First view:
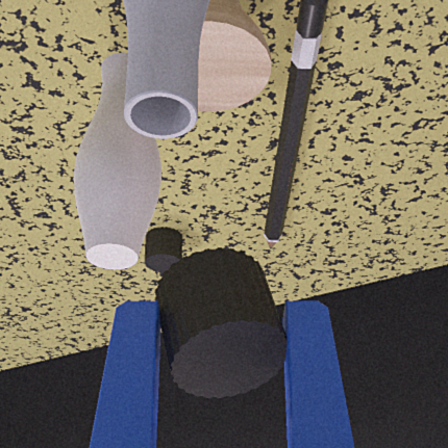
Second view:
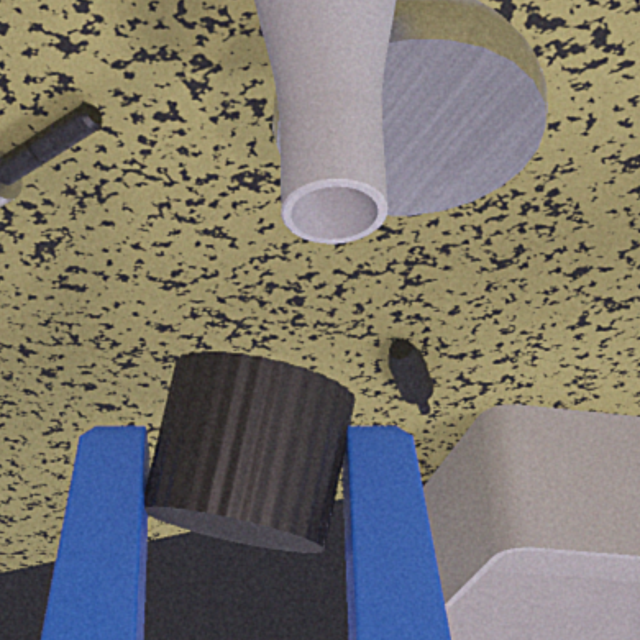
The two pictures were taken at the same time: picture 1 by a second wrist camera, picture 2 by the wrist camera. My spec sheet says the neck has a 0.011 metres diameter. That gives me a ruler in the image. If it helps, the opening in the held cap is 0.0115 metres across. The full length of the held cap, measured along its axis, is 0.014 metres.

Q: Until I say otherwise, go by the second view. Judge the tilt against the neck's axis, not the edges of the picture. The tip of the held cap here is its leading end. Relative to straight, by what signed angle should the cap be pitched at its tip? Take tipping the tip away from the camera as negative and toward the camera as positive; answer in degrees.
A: -14.7°
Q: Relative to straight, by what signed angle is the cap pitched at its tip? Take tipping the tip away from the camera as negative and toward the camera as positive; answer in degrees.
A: +14.7°
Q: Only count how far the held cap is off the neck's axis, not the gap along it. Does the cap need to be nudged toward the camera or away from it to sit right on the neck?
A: Away from it
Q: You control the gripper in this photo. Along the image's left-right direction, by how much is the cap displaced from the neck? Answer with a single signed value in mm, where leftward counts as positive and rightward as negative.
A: +7.0 mm
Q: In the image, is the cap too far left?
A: Yes
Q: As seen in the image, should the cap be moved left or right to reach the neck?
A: Right
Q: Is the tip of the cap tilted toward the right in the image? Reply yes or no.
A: yes
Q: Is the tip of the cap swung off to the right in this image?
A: Yes.
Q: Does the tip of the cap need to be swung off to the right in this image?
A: No.
